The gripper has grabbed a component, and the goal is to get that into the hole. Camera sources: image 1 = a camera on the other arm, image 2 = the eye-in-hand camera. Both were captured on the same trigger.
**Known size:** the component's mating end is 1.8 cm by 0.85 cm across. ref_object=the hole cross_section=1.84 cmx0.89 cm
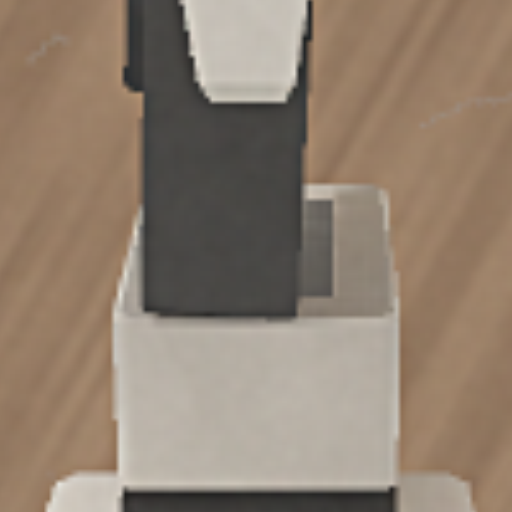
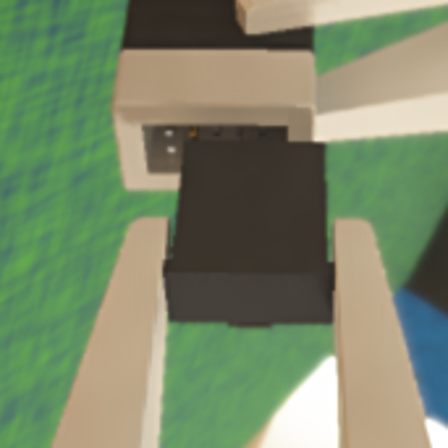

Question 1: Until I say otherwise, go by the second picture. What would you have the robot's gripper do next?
Swing the component's back end 3 degrees away from the camera, pivoting on its leading end. Shift the component 5 mm left and 2 mm toward the camera. Then push it straight in.
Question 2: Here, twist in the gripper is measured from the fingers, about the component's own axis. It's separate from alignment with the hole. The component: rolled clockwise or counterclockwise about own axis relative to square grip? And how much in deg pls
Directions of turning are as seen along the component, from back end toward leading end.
0 degrees
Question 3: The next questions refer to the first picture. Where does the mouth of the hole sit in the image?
[260, 244]
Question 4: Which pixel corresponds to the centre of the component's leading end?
[224, 265]
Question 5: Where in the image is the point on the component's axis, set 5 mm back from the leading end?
[227, 181]
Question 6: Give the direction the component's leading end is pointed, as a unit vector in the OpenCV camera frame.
[-0.05, 0.90, 0.44]
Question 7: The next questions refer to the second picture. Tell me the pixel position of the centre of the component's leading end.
[255, 163]
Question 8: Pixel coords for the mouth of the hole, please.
[215, 150]
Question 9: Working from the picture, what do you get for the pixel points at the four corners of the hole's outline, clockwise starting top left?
[141, 124], [287, 125], [287, 175], [147, 174]
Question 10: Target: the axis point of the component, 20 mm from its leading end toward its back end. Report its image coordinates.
[250, 278]
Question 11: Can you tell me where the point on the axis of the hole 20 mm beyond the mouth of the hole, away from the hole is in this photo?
[209, 270]
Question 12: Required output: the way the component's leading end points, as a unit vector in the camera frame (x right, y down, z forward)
[0.01, -0.74, 0.67]
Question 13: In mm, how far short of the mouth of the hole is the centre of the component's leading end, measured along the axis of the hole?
0 mm
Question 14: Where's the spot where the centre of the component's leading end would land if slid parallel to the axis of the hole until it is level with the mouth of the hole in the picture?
[255, 161]
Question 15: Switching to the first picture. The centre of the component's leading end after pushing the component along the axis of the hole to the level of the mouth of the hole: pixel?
[225, 272]
